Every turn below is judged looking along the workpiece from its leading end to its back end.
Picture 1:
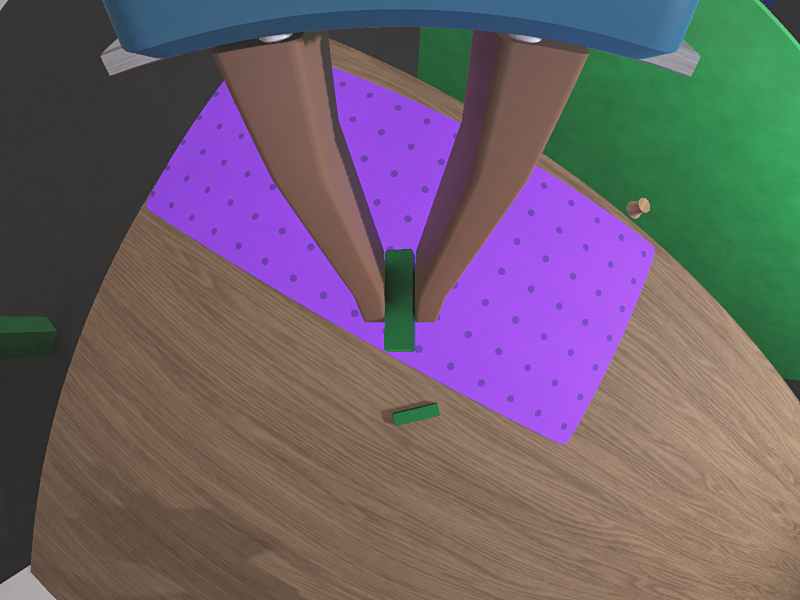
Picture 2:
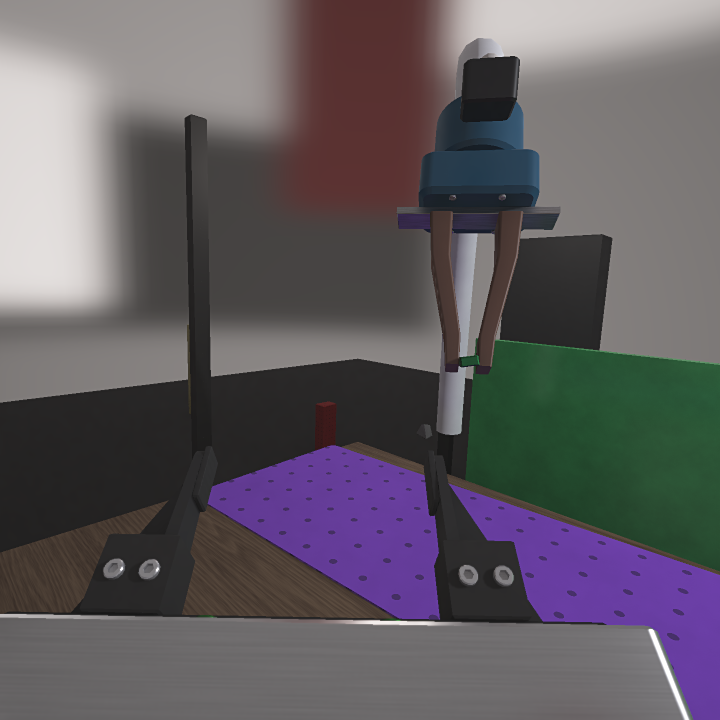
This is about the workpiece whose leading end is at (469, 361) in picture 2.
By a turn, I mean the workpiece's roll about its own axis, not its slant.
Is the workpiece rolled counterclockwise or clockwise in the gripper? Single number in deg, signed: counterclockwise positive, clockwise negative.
12

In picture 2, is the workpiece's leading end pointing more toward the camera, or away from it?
Toward
